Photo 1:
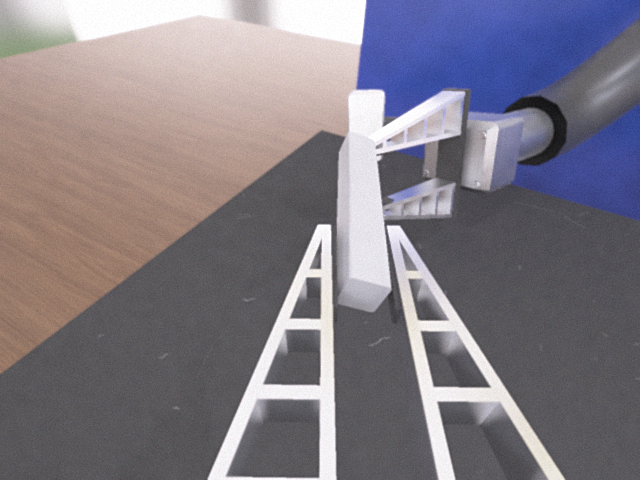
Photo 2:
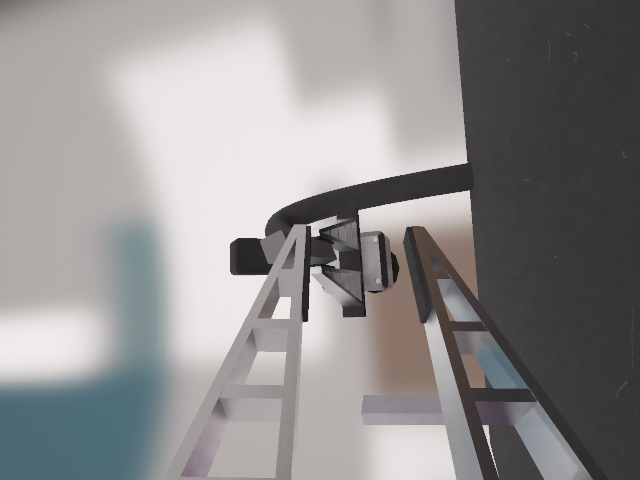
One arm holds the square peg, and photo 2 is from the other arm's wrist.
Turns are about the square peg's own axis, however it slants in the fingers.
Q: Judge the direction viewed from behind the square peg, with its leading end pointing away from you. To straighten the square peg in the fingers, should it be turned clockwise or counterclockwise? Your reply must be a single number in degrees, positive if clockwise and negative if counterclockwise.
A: -19
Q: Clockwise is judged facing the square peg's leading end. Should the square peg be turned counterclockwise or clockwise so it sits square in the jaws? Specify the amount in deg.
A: Clockwise, 19°
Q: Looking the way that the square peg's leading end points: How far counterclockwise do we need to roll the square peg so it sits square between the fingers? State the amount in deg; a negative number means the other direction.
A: 19
